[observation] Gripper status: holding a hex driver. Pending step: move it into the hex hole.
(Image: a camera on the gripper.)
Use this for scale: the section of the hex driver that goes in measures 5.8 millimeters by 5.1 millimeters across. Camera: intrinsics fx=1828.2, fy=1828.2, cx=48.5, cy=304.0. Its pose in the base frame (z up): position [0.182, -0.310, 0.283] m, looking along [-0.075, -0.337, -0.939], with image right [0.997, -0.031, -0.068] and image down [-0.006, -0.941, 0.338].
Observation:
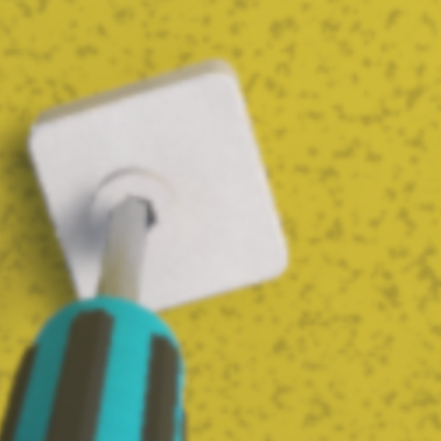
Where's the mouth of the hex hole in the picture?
(133, 217)

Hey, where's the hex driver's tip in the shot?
(130, 214)

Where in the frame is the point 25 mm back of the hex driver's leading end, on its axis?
(122, 266)

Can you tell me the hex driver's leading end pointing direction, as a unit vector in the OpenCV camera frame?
[0.09, -0.33, 0.94]

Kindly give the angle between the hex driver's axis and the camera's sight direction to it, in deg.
17

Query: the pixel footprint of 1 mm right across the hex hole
6.5

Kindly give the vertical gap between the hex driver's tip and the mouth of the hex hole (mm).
3.2

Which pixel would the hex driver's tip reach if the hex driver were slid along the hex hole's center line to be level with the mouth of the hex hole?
(131, 208)

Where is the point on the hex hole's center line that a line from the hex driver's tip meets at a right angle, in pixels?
(133, 224)

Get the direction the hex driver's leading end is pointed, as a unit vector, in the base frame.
[0.02, -0.01, -1.00]

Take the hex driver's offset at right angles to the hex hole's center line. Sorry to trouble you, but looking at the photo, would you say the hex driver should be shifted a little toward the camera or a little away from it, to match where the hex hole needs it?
away

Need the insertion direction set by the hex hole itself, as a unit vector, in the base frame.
[0.00, 0.00, -1.00]

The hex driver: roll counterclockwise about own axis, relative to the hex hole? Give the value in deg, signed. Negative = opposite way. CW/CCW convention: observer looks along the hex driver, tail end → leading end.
-18

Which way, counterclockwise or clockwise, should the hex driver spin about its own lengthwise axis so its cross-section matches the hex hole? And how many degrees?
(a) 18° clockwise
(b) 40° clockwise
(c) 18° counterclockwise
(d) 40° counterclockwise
c

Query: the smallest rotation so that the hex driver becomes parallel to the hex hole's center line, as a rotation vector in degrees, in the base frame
[0, 1, 0]

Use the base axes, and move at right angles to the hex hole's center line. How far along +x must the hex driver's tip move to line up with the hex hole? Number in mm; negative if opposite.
0.4

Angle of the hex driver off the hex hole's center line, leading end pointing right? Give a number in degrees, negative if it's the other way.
1
